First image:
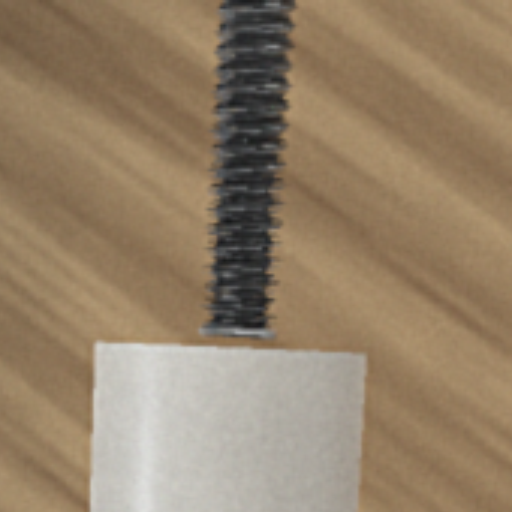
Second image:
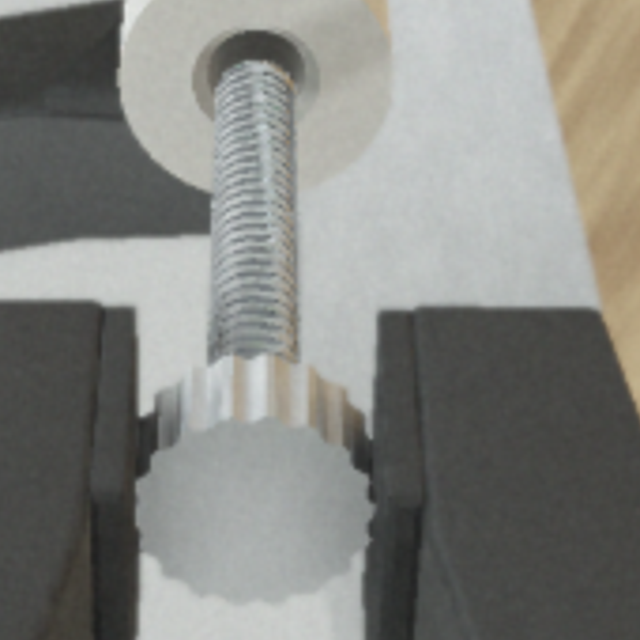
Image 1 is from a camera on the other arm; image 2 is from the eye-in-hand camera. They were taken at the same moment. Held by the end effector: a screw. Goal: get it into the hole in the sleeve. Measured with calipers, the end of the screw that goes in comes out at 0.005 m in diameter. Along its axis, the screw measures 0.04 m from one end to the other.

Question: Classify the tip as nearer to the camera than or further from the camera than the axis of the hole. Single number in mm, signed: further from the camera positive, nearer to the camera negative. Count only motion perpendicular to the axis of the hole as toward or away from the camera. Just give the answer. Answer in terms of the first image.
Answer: 0
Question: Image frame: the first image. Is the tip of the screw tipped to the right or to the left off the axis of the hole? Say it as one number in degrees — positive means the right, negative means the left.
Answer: -1
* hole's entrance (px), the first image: (230, 348)
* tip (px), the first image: (237, 337)
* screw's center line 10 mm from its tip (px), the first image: (247, 170)
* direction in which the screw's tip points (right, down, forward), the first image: [-0.05, 0.98, 0.18]
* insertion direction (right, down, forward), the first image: [-0.04, 0.98, 0.17]
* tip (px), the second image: (255, 93)
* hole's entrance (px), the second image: (256, 81)
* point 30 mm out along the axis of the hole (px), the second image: (254, 373)
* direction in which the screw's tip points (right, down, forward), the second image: [0.02, -0.62, 0.78]
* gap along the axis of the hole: 1 mm
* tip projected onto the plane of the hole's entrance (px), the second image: (255, 87)
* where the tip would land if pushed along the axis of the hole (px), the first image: (237, 348)
